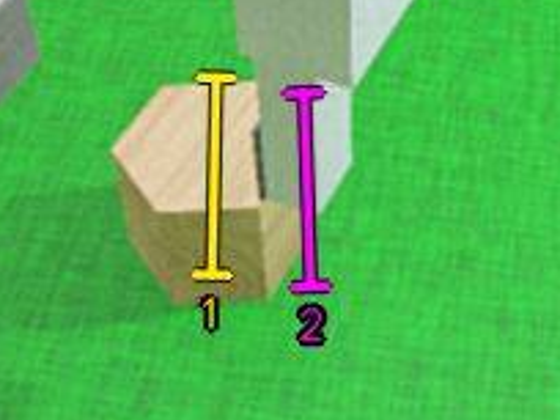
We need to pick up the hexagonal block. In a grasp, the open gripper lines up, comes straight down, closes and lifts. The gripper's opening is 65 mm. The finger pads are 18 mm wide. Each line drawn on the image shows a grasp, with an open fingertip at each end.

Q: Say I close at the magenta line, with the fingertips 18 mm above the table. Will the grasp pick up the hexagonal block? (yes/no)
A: no
